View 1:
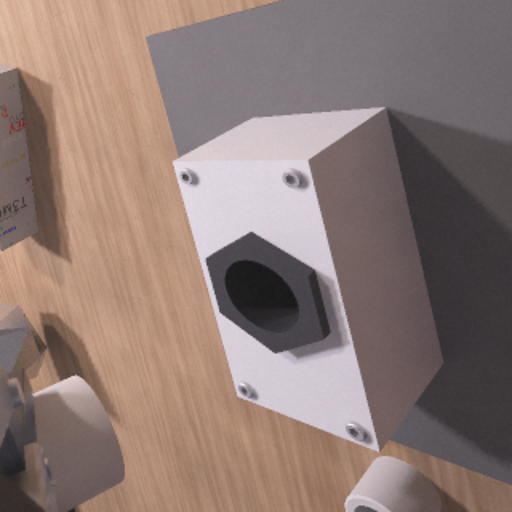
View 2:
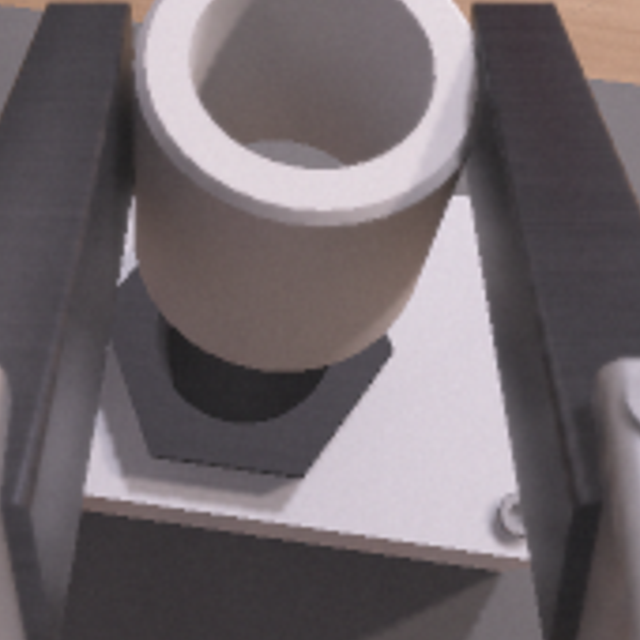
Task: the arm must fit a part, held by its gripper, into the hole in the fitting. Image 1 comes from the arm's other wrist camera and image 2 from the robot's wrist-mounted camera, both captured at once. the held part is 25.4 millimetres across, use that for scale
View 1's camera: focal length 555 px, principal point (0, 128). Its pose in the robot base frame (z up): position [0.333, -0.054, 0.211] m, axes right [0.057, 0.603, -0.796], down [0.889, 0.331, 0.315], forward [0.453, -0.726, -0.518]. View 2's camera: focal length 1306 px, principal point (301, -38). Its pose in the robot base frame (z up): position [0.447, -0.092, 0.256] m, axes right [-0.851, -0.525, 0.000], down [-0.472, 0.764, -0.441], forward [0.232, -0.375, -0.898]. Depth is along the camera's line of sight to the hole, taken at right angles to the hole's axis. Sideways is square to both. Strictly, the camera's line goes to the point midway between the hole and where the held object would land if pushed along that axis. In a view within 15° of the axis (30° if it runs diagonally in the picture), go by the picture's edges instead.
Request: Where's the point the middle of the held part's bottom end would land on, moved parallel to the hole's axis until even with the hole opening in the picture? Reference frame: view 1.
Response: (270, 280)
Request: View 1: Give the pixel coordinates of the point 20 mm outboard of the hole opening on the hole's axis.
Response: (224, 326)
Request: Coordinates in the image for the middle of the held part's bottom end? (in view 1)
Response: (95, 427)
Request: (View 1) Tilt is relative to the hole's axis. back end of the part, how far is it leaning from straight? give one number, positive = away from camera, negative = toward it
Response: +7°
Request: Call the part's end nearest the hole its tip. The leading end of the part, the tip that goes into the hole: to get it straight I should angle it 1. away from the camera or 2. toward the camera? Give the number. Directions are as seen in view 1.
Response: 1
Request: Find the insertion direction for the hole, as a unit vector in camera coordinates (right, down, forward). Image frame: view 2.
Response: [0.00, 0.44, 0.90]
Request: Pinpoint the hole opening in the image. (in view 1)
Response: (259, 296)
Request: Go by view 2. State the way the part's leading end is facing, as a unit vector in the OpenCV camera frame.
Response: [-0.10, 0.62, 0.78]
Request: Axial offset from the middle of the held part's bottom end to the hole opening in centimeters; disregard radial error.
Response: 8.06 cm
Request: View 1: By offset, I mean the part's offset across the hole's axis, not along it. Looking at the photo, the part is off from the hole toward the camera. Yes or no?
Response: Yes
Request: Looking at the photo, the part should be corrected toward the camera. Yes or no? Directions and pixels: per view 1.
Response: No
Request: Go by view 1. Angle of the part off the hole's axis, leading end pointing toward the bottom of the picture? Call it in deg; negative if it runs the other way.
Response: 12
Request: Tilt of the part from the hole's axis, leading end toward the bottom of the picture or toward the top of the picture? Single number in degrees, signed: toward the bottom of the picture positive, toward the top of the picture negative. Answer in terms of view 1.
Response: 12
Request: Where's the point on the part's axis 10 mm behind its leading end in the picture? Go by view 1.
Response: (60, 444)
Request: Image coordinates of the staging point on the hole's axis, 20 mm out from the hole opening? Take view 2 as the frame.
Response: (240, 300)
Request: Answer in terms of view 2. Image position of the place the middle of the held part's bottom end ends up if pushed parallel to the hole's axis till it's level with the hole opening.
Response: (288, 374)
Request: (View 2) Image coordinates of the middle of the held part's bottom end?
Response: (279, 229)
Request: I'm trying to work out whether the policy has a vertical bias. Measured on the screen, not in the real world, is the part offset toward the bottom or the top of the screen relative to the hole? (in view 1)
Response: Top
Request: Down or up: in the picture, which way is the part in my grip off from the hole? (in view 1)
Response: up
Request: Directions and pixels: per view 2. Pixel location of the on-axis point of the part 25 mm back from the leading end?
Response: (311, 69)
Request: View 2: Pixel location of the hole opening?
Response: (246, 328)
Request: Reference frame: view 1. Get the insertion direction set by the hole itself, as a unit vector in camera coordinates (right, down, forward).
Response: [0.80, -0.31, 0.52]
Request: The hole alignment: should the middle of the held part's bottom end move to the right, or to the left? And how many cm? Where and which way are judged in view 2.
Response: Left, 0.61 cm
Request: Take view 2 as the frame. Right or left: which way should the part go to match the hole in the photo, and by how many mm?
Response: Left, 6.1 mm
